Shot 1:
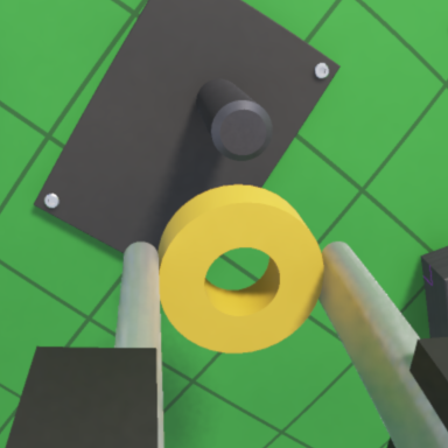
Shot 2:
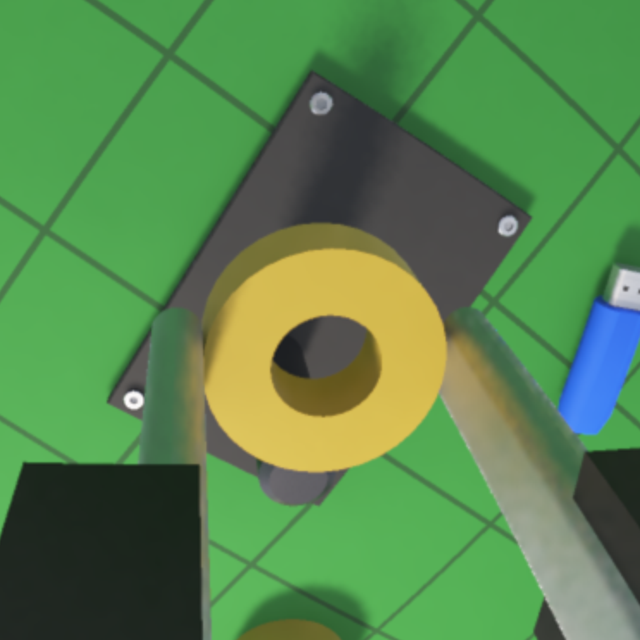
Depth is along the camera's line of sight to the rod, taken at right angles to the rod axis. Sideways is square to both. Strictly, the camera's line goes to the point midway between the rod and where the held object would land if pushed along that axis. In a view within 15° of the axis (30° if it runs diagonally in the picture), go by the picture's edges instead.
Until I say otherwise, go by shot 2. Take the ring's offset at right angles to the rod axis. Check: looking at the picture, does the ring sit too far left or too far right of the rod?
Too far right

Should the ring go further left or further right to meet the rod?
left

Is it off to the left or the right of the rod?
right

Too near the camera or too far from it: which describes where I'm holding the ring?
Too near the camera.

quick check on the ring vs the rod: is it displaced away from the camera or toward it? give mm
toward the camera, 31.9 mm
